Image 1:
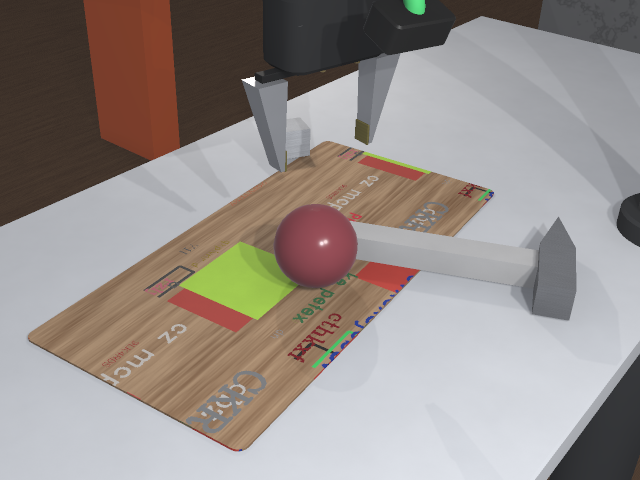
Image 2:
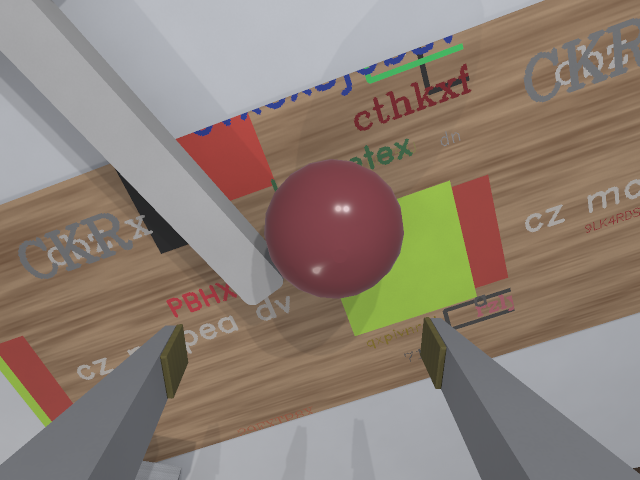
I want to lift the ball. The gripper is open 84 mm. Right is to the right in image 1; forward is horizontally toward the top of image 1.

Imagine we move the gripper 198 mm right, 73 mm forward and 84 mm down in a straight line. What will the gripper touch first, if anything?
Nothing
